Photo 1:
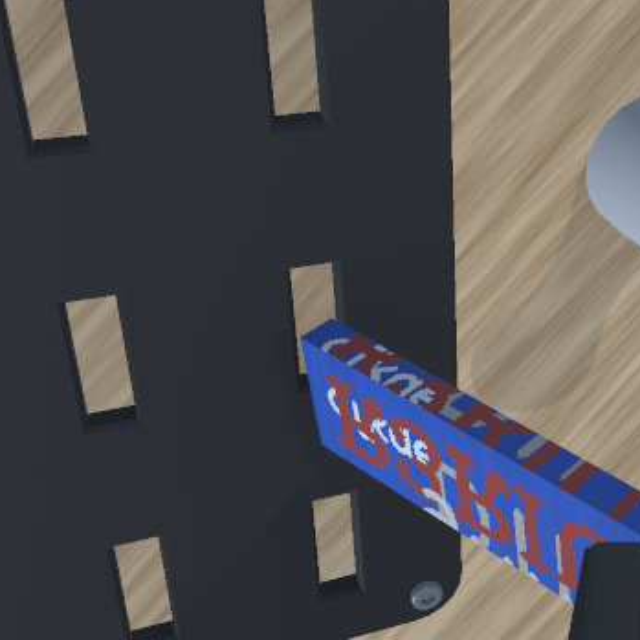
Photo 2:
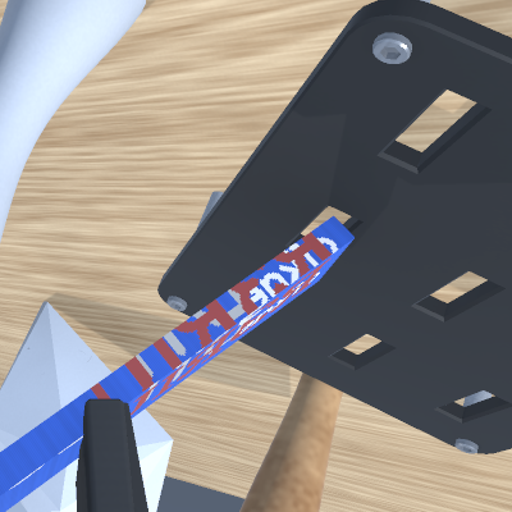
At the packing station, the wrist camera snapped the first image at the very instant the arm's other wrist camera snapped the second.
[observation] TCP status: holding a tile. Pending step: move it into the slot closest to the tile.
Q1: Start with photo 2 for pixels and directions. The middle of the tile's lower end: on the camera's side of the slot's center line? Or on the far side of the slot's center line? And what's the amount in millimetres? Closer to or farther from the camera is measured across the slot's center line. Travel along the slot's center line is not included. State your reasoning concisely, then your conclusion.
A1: Photo 2: tip at [326, 249], slot at [321, 234]
Photo 1: tip at [325, 381], slot at [318, 328]
Let g be the gap along the axis, d the offset away from photo 2's camera, and s the offset to the right in photo 2
s ≈ 1.5 mm
In photo 2 it looks 2.0 mm out along the axis: 0.87 g + 0.5 d = 2.0
In photo 1 it looks 6.5 mm out along the axis: 0.56 g - 0.82 d + 0.05 s = 6.5
Solving: g = 4.9 mm, d = -4.5 mm
=> camera's side, 4.5 mm

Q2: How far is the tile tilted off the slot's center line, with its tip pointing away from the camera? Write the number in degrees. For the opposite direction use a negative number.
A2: +7

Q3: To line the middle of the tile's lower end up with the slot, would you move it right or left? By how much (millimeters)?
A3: left, 1.5 mm

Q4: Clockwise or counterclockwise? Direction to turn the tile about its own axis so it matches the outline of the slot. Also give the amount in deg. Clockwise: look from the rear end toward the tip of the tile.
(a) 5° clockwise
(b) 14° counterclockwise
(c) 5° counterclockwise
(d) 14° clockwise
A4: a
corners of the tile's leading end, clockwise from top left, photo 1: [298, 336], [330, 317], [350, 423], [320, 443]
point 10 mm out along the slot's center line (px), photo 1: [333, 373]
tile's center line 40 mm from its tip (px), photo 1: [570, 528]
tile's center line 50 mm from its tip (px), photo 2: [87, 422]
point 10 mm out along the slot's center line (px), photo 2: [304, 283]
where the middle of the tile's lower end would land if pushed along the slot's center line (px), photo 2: [335, 225]
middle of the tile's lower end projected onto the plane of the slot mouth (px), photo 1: [318, 359]

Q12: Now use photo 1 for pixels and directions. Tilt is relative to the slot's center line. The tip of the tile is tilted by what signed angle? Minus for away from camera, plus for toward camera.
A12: +5°
